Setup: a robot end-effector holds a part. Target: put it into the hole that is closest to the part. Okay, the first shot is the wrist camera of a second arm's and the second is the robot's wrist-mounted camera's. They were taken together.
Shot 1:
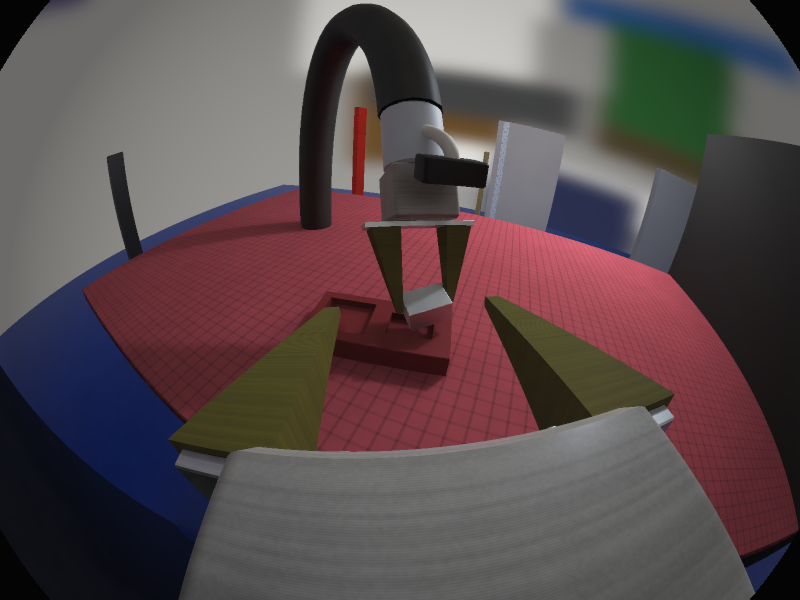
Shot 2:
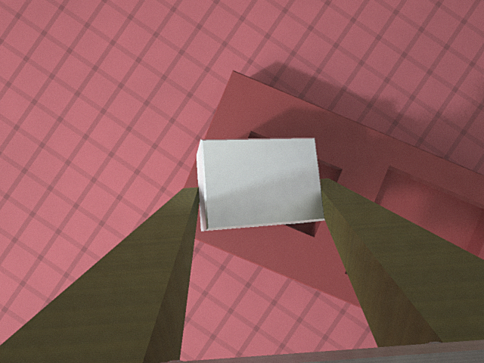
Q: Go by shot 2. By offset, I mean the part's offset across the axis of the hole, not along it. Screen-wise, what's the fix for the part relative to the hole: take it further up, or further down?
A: Take it further up on the screen.

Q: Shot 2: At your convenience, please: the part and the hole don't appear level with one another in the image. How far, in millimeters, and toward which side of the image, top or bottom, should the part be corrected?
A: Toward the top, 3 mm

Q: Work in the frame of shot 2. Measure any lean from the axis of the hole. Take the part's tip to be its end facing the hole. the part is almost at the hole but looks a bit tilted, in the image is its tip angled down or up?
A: its tip is angled down.

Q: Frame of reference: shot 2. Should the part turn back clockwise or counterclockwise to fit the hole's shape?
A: clockwise

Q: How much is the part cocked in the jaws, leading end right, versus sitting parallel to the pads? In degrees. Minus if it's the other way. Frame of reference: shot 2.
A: -12

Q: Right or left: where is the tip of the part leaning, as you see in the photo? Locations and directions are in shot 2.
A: left

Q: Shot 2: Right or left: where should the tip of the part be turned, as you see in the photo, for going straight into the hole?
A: right

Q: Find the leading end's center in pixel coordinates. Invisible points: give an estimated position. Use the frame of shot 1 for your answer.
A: [426, 314]

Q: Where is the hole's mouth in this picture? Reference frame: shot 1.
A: [411, 325]

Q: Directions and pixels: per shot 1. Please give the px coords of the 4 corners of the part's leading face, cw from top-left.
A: [402, 309], [439, 299], [451, 318], [411, 331]

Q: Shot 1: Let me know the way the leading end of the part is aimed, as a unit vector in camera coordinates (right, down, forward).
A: [0.10, 0.70, 0.71]

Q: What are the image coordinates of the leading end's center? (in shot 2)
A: [249, 190]

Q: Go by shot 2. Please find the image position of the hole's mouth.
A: [282, 184]

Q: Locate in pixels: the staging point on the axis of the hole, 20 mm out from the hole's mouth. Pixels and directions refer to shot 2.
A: [288, 184]

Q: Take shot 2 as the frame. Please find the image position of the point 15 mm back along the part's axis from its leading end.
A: [257, 184]

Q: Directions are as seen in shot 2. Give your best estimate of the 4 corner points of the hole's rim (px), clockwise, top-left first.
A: [250, 130], [342, 169], [314, 237], [222, 199]

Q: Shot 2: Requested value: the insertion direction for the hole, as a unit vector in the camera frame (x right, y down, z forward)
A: [-0.01, 0.01, 1.00]

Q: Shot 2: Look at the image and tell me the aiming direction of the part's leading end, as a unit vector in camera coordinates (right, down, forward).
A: [-0.21, 0.17, 0.96]

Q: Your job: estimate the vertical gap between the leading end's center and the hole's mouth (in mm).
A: 12 mm

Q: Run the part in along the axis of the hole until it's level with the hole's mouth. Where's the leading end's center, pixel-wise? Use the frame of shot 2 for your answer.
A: [248, 189]

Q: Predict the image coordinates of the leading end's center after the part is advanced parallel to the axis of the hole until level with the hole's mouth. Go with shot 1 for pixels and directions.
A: [425, 322]

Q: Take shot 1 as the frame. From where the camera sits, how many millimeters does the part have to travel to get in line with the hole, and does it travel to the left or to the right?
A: 15 mm, to the left

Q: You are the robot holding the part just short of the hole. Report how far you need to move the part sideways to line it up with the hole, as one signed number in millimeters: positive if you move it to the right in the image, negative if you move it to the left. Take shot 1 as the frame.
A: -15 mm
